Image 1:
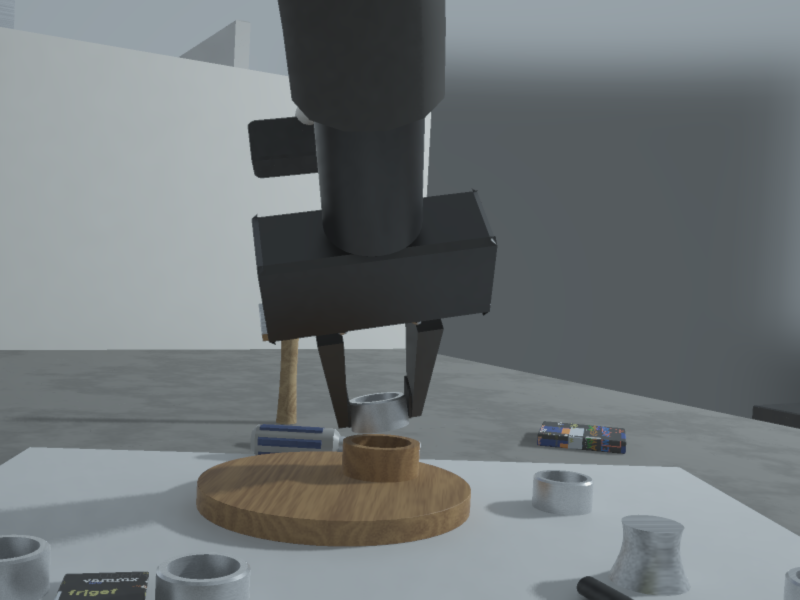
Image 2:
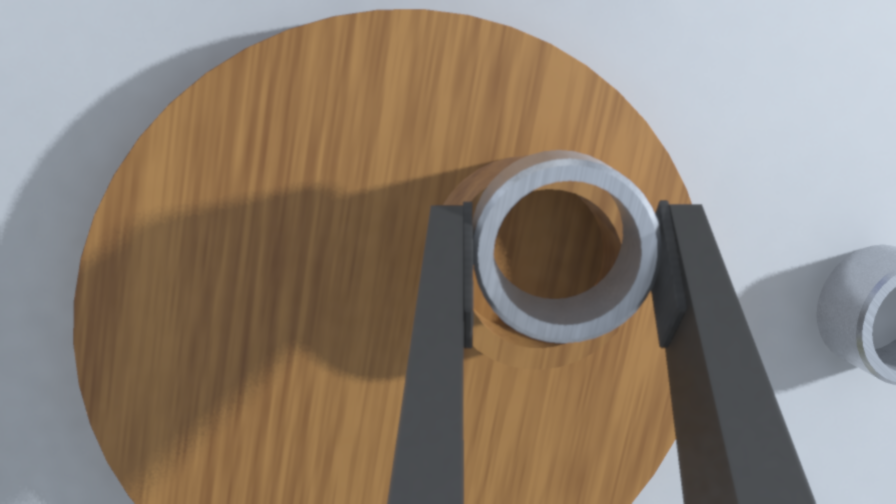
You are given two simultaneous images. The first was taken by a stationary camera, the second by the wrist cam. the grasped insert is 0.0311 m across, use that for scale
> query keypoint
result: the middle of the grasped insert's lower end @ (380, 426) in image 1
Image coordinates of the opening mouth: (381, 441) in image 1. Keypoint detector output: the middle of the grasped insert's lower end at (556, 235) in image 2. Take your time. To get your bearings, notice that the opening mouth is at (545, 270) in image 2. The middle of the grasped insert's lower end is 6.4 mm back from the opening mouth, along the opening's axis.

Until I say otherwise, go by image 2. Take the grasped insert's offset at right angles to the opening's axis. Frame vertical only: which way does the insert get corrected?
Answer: Toward the bottom
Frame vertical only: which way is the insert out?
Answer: Toward the top
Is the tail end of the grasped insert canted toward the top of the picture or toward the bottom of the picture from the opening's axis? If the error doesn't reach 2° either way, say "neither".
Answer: neither
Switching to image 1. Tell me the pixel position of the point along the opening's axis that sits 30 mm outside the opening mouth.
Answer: (384, 384)
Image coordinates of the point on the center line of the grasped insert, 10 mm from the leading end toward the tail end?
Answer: (378, 408)
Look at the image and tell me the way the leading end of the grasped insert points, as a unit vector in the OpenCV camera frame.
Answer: [0.13, 0.99, 0.06]
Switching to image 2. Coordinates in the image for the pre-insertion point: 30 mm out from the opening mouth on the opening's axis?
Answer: (599, 317)
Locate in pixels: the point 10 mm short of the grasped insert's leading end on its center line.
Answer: (563, 246)
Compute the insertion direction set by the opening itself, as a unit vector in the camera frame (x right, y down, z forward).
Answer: [-0.16, -0.22, 0.96]
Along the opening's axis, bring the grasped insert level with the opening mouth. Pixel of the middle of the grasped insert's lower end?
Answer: (546, 228)
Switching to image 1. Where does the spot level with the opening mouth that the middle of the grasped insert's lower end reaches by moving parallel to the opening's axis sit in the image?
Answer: (379, 438)
